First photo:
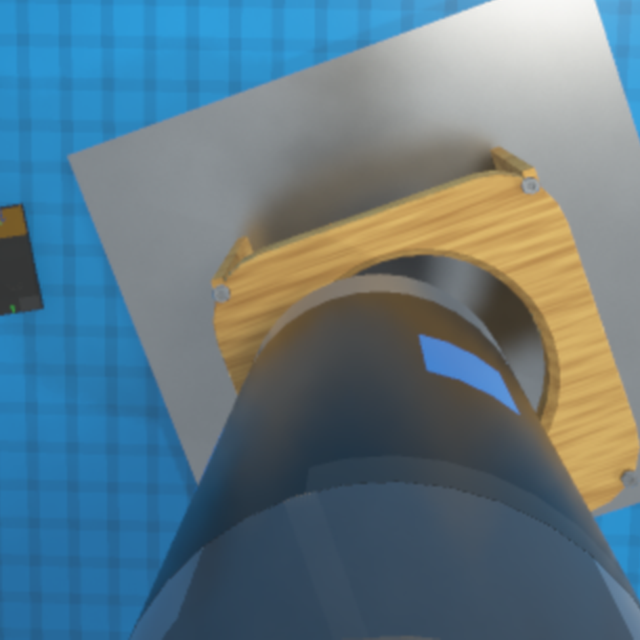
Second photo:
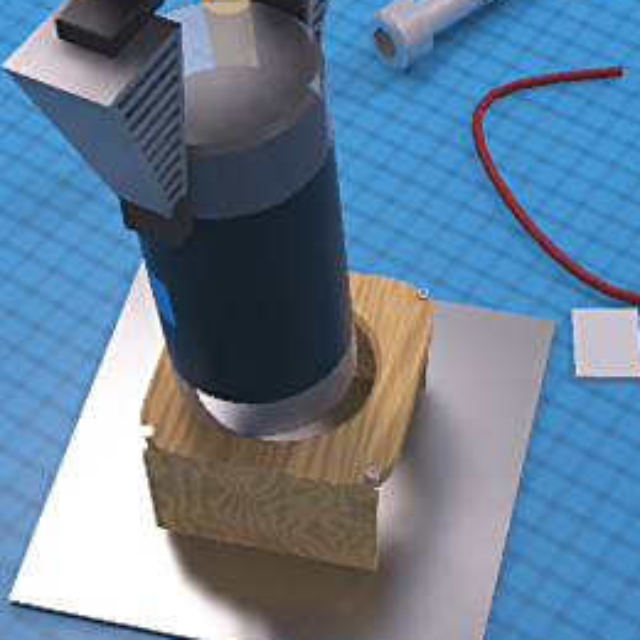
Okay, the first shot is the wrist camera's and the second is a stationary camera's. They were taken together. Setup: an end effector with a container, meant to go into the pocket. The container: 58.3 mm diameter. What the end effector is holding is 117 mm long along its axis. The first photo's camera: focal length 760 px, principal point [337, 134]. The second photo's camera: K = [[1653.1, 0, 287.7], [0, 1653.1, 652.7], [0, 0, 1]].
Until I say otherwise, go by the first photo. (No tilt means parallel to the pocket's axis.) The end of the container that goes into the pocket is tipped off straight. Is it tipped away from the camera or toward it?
away
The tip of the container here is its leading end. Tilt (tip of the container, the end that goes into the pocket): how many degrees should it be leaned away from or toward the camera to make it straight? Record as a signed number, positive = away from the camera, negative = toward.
-4°
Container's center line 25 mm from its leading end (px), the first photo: [381, 455]
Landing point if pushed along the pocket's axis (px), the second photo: [267, 386]
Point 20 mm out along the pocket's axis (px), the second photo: [282, 323]
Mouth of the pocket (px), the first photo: [423, 382]
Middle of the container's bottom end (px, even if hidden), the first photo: [379, 403]
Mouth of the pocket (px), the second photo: [284, 363]
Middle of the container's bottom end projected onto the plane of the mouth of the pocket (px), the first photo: [377, 384]
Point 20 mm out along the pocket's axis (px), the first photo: [432, 423]
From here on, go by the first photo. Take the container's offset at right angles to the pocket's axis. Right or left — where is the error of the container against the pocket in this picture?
Left
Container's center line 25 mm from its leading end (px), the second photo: [256, 313]
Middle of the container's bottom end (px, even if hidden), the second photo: [266, 367]
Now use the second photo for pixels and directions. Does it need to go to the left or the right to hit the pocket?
right
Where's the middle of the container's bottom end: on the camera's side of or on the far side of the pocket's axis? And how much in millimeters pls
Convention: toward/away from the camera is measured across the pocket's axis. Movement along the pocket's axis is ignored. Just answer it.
8.9 mm to the camera's side
